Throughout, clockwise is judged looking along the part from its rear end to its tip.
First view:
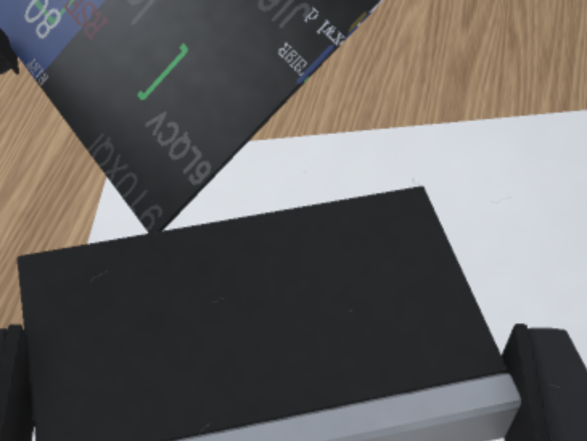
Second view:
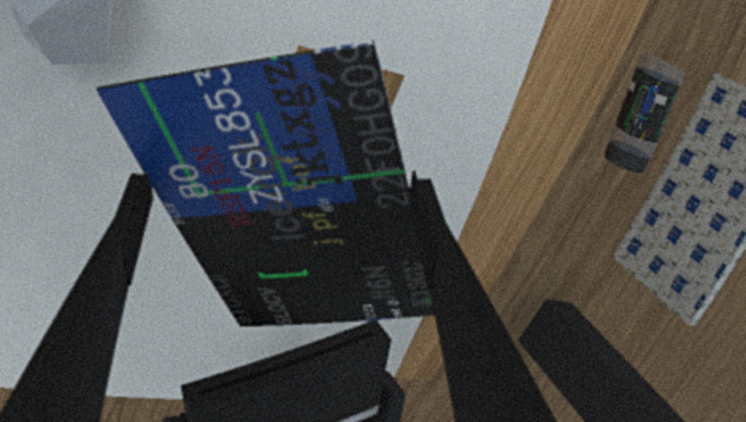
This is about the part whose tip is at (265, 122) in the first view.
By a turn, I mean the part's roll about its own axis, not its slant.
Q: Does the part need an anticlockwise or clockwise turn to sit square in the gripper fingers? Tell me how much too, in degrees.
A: 7° anticlockwise
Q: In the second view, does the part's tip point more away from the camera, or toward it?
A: Away
